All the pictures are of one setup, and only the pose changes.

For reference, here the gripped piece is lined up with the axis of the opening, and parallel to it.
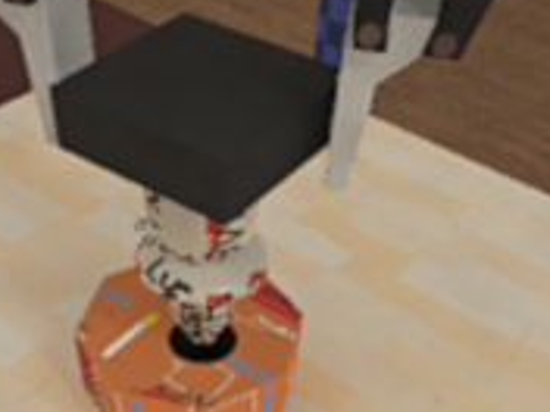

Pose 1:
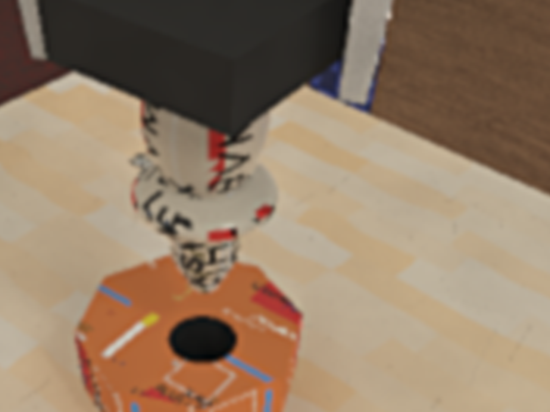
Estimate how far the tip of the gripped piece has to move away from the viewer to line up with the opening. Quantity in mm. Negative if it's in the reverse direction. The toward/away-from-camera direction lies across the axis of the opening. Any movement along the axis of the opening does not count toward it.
+0.3

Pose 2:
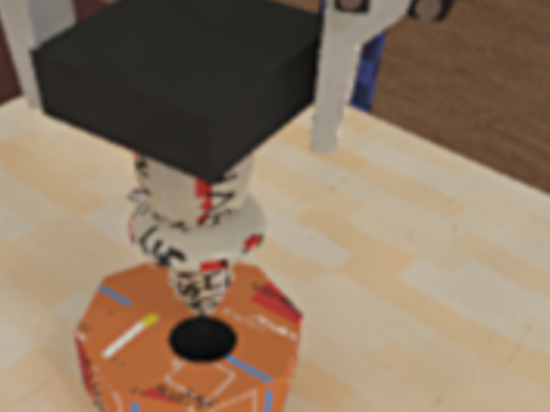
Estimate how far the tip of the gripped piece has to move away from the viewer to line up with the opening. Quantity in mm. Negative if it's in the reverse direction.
-4.3

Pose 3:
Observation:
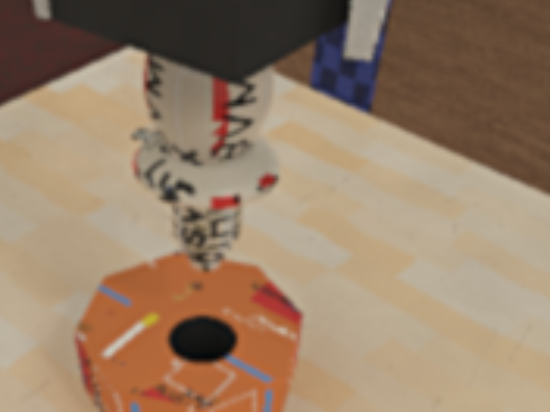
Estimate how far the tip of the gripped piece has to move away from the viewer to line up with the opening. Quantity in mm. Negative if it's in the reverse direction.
-3.4

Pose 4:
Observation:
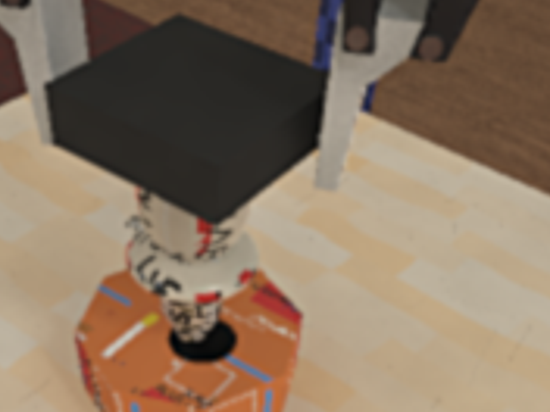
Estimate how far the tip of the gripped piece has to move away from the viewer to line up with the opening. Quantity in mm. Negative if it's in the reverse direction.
-3.2

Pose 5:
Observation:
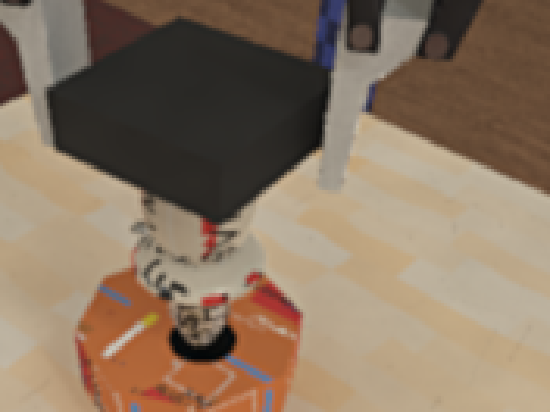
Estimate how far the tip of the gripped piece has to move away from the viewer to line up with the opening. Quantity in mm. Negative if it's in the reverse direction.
-0.3

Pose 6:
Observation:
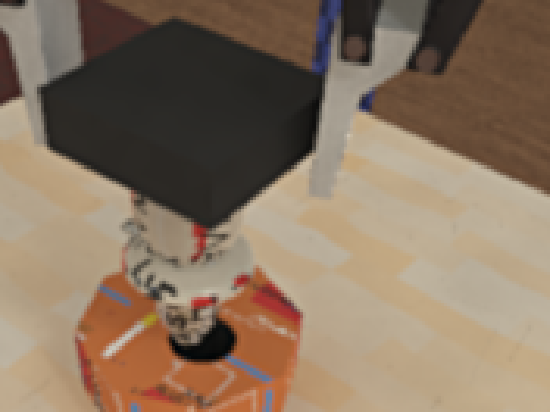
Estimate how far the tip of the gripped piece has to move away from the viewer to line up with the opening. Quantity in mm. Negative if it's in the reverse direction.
-1.5

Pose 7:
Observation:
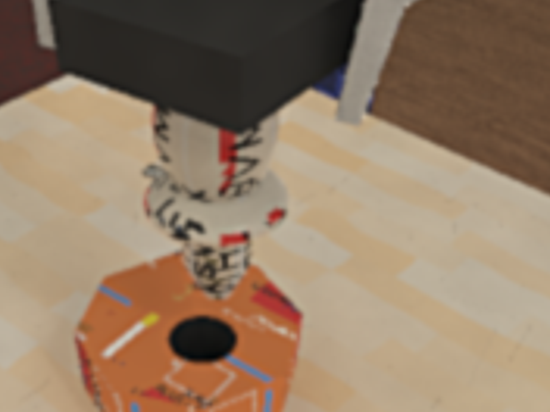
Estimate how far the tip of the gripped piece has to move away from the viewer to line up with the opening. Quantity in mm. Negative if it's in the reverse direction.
+1.1
